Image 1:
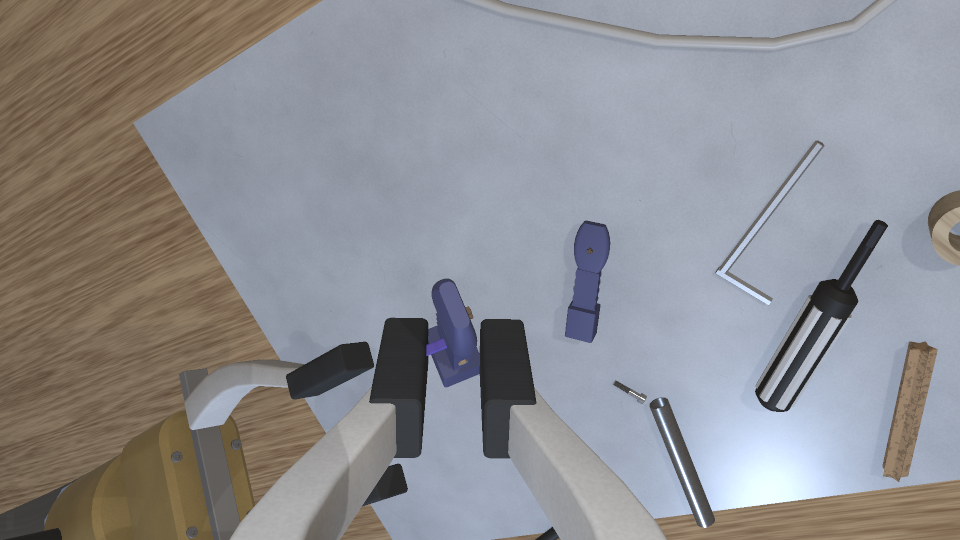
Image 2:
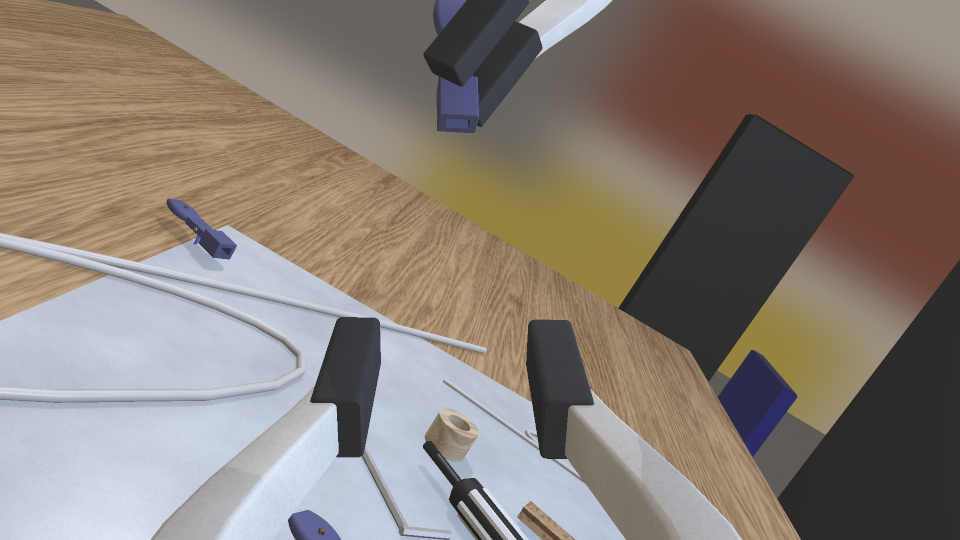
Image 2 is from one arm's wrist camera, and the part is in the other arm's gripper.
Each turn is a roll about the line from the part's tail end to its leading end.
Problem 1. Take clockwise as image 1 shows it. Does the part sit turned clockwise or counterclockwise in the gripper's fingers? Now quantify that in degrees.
Counterclockwise, 23°
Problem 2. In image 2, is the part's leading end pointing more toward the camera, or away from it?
Toward
